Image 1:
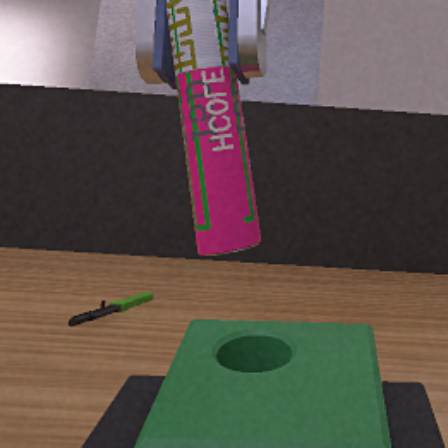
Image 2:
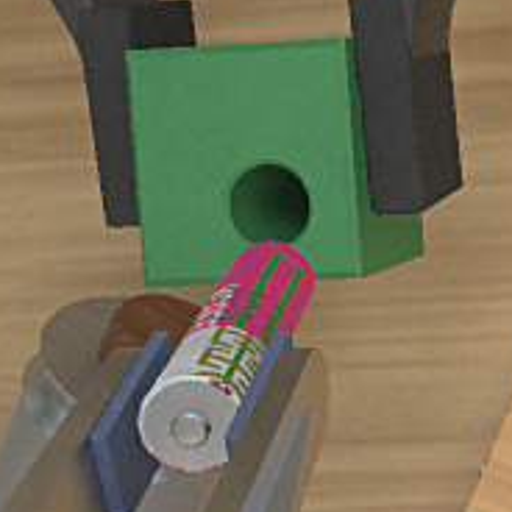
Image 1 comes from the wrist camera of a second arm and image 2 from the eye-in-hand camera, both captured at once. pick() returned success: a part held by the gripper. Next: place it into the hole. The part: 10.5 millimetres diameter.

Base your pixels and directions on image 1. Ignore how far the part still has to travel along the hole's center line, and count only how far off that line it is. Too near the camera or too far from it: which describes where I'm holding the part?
Too far from it.

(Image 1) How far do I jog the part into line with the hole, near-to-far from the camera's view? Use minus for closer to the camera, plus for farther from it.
-9.1 mm

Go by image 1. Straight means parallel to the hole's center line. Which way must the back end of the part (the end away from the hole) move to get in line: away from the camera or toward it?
Toward it

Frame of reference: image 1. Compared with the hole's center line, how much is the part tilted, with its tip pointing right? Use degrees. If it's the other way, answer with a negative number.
10.4
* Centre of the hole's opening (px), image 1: (254, 349)
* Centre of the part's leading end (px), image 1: (230, 249)
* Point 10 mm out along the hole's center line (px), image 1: (257, 285)
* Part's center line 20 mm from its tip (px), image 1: (214, 130)
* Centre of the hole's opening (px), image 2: (267, 206)
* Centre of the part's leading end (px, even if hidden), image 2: (273, 279)
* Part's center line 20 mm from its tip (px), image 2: (241, 336)
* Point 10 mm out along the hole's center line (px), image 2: (234, 213)
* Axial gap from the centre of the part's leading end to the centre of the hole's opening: 12.3 mm
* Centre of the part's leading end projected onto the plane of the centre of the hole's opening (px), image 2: (310, 267)
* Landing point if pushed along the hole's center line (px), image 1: (227, 322)

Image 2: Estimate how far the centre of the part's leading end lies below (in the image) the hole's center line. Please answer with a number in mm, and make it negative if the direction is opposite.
9.4

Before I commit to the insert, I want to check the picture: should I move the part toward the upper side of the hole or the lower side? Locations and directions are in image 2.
Move it toward the upper side in the picture.
